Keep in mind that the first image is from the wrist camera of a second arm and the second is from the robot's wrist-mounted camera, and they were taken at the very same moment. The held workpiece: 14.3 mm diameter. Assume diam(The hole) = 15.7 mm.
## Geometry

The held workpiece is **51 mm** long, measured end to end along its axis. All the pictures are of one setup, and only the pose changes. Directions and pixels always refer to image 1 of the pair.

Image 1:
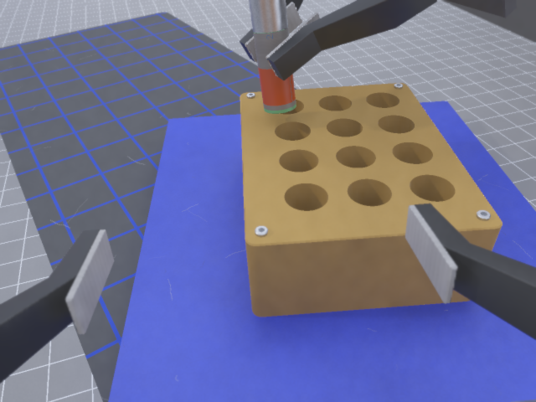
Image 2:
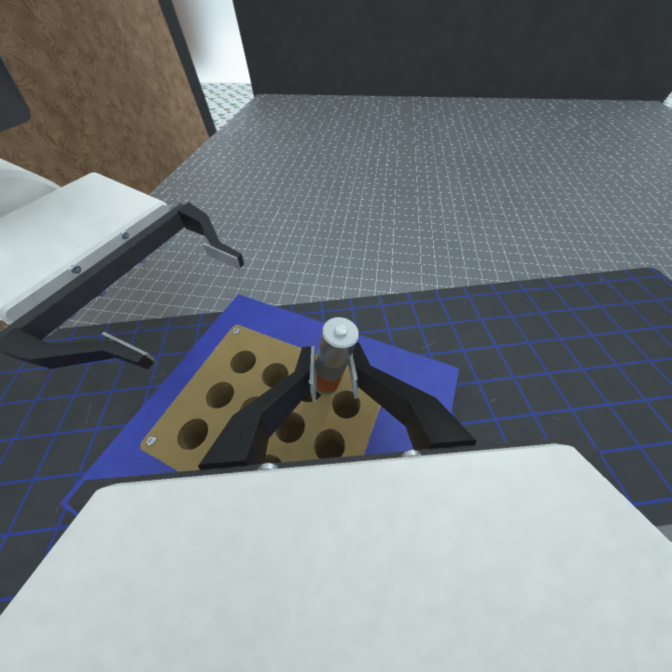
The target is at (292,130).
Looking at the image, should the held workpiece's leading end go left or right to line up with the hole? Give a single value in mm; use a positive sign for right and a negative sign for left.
5
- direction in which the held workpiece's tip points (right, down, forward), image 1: [0.13, 0.85, 0.51]
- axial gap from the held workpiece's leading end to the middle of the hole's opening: 7 mm

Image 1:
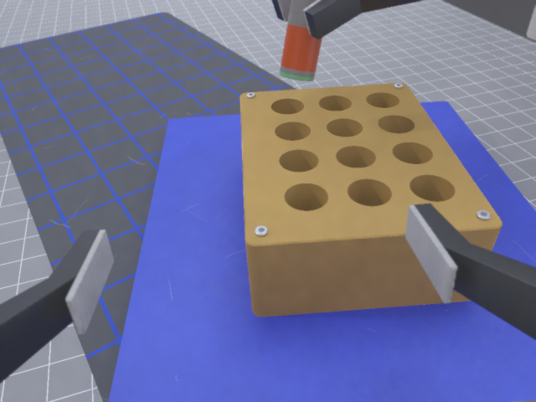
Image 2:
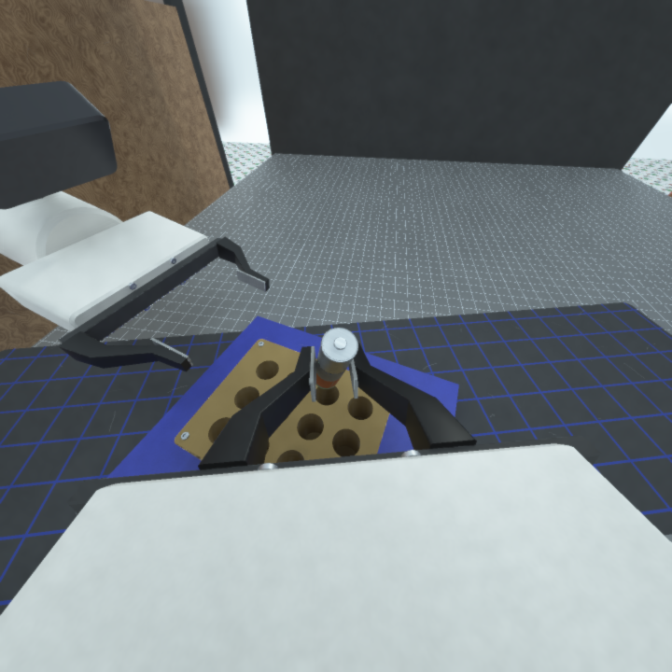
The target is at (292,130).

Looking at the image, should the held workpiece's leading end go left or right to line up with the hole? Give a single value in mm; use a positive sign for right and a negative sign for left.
-2
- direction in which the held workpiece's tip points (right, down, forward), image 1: [-0.16, 0.90, 0.40]
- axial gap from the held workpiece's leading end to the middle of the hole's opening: 24 mm

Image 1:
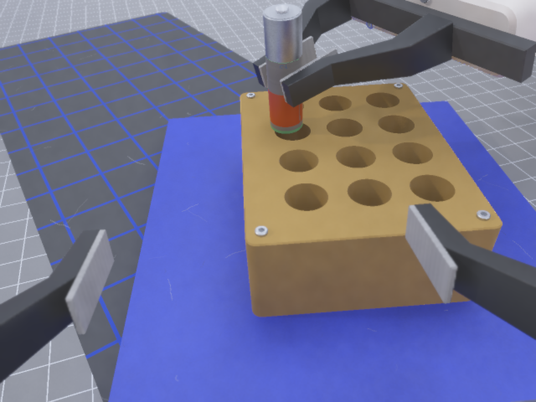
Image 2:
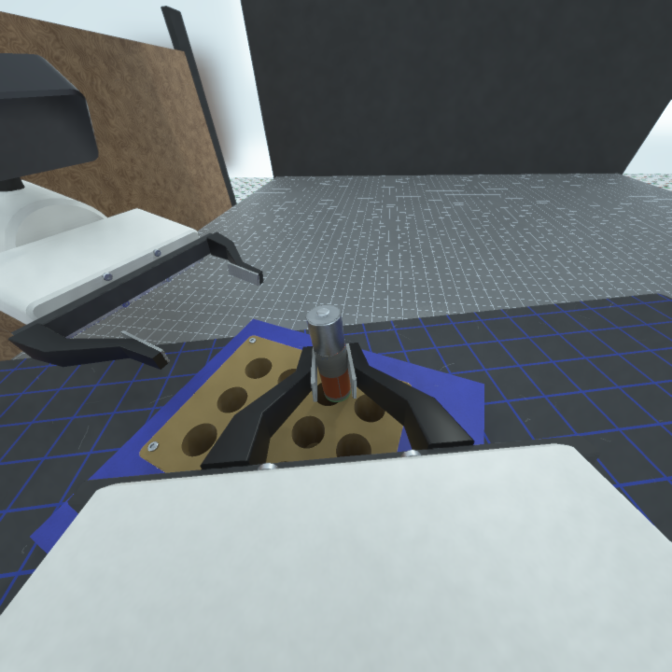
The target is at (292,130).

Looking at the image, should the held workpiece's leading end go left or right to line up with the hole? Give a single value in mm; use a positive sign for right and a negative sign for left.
3
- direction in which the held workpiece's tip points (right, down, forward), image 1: [0.06, 0.70, 0.71]
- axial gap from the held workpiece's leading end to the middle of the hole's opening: 1 mm

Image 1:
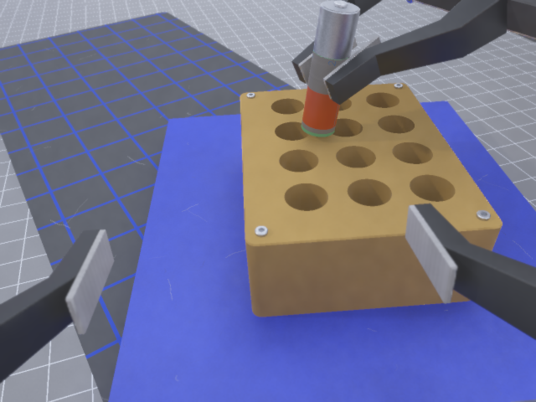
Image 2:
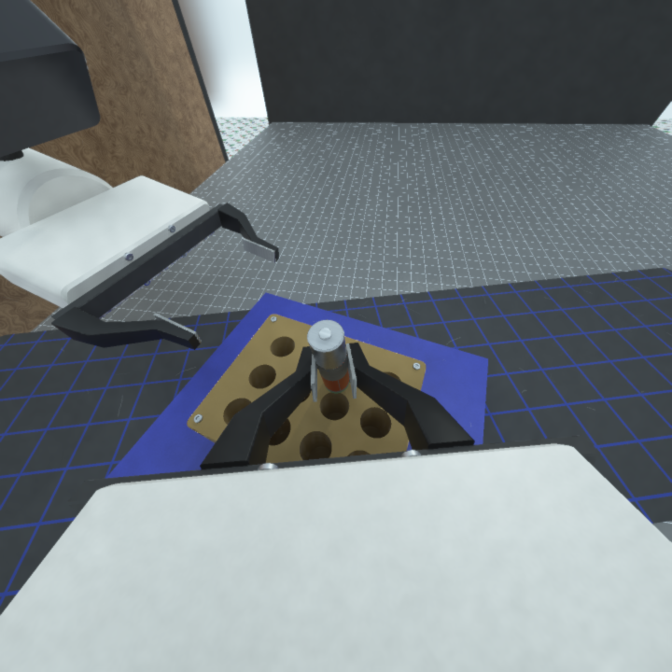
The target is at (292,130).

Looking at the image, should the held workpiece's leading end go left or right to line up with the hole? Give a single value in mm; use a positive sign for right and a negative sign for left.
-11
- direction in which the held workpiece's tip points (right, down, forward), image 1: [-0.09, 0.76, 0.64]
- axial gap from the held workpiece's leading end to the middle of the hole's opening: 3 mm

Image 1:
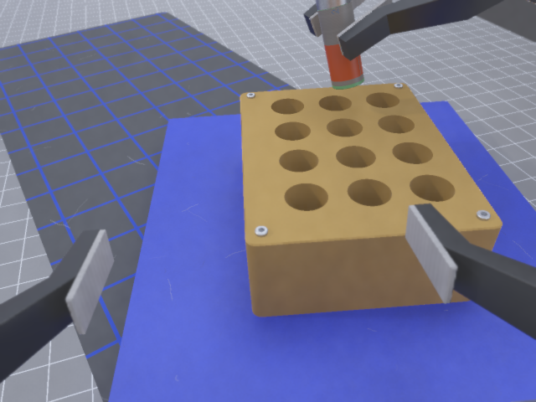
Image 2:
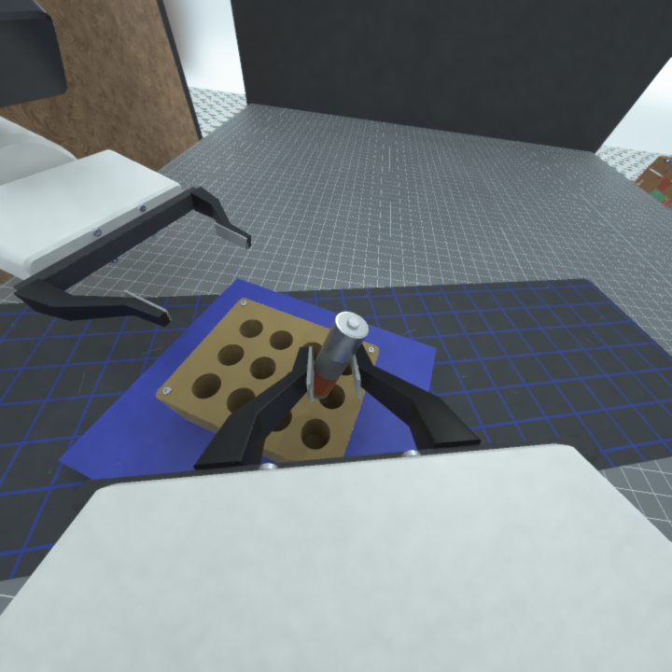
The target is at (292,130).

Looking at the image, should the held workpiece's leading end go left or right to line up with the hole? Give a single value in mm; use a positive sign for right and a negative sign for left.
-23
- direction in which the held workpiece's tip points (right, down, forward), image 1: [0.26, 0.85, 0.47]
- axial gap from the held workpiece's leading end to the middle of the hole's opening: 13 mm

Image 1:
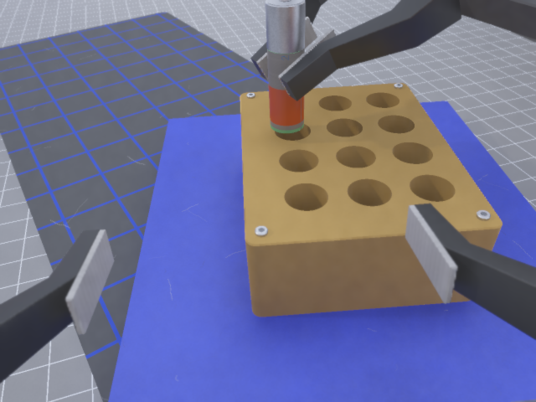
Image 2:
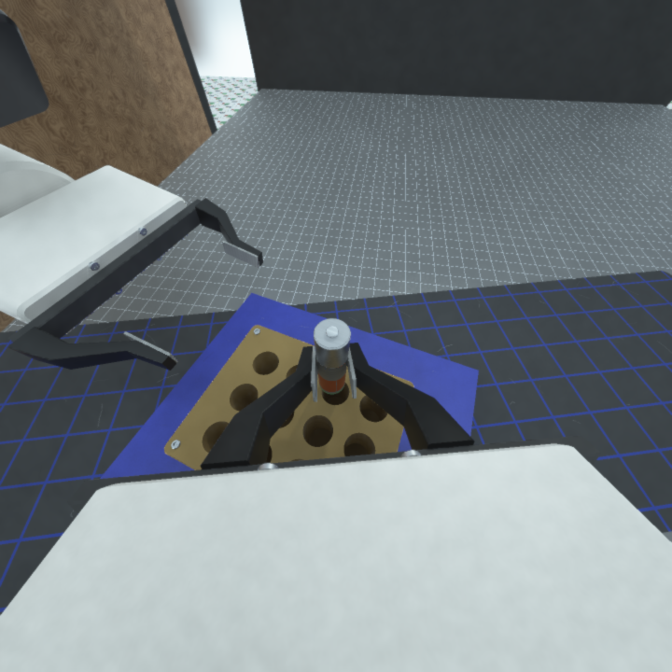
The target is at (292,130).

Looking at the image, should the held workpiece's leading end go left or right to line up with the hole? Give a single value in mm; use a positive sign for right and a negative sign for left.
2
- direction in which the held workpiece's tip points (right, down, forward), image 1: [0.04, 0.78, 0.62]
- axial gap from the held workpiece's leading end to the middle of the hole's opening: 5 mm
